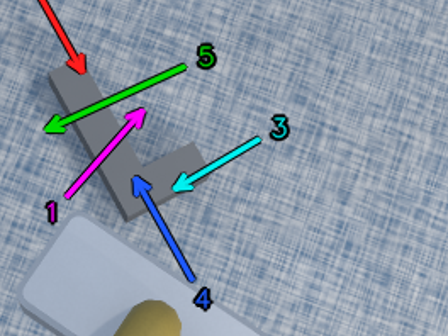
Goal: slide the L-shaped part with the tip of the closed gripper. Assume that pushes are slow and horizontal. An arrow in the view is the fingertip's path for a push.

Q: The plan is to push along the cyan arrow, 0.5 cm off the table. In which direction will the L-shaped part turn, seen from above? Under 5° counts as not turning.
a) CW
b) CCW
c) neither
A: a
